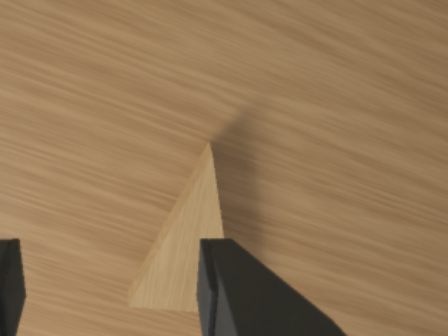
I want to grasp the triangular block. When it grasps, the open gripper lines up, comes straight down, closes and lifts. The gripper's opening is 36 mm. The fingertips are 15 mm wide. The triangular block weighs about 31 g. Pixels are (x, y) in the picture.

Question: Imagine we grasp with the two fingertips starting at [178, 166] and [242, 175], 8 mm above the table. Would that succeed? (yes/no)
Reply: yes
